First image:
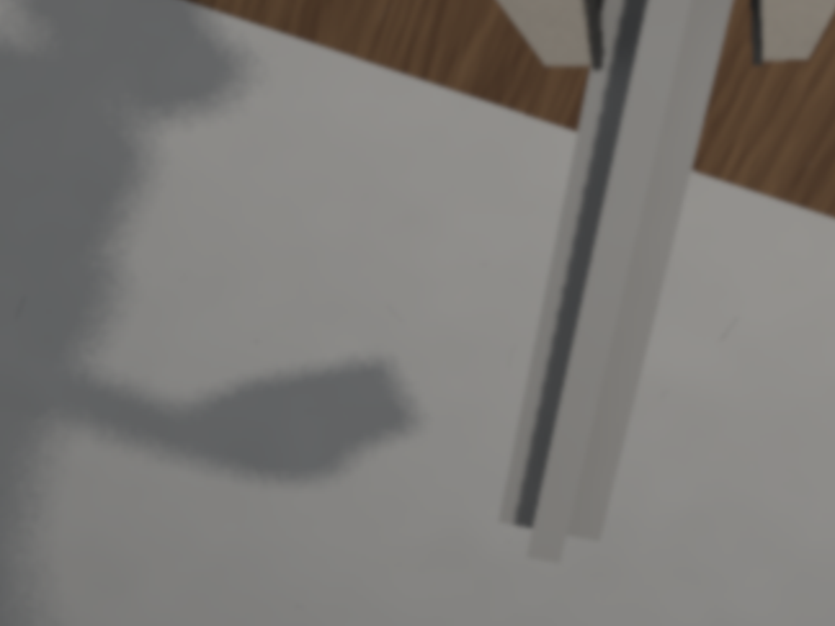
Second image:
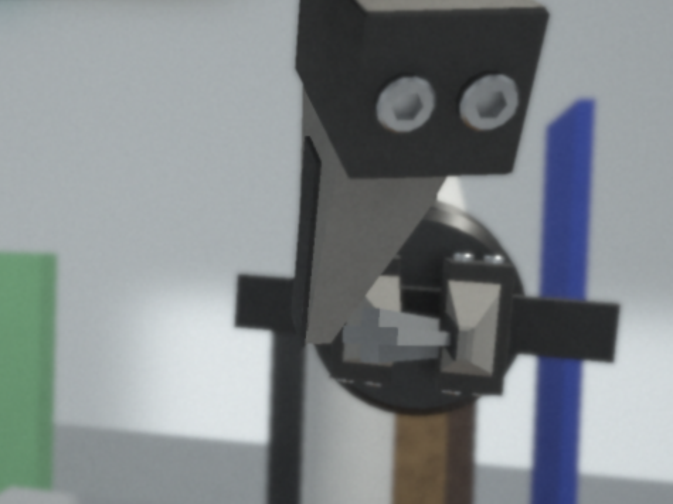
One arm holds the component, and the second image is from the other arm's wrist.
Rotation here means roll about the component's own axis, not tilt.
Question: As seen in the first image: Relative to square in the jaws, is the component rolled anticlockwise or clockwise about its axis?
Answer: clockwise
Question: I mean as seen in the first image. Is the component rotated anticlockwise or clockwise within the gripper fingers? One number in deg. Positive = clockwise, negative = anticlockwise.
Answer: 3.0
